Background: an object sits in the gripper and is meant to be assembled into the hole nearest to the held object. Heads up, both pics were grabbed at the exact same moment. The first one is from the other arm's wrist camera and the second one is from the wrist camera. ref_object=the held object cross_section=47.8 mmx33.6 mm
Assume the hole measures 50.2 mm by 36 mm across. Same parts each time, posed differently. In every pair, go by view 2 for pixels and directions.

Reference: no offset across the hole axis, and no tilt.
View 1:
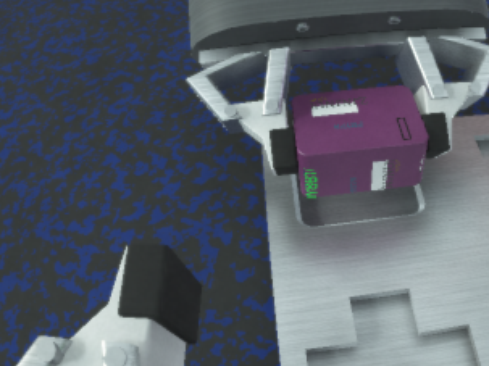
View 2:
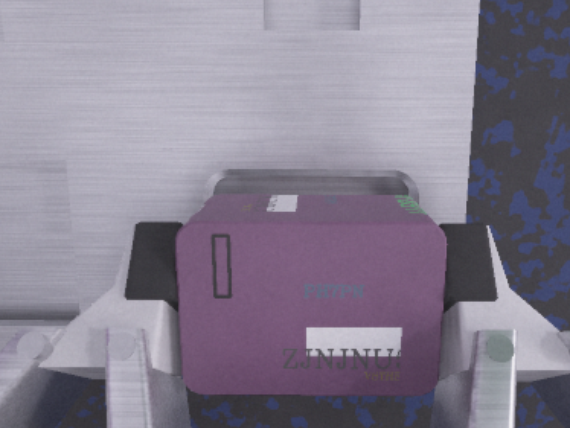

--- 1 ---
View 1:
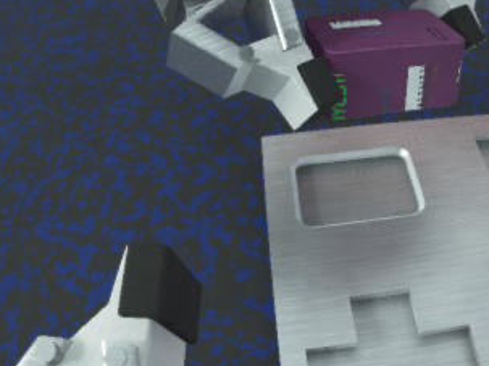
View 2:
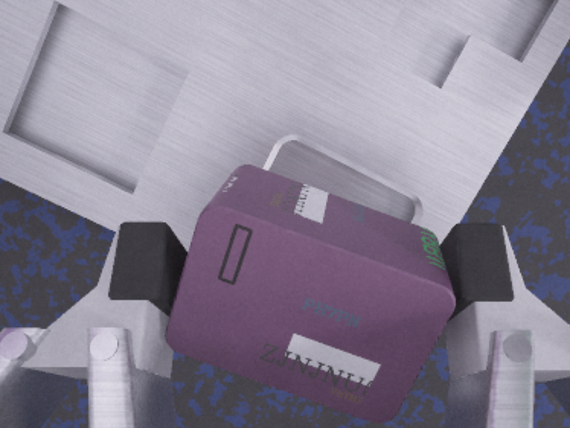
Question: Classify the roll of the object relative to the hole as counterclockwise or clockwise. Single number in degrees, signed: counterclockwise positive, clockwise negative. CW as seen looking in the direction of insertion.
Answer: 8
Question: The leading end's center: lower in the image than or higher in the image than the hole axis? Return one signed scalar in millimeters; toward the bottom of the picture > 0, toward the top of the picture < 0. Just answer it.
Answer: -4.1
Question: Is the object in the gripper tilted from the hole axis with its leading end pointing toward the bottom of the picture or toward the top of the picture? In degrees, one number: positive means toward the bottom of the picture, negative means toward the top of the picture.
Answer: -9
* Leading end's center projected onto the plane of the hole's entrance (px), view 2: (310, 206)
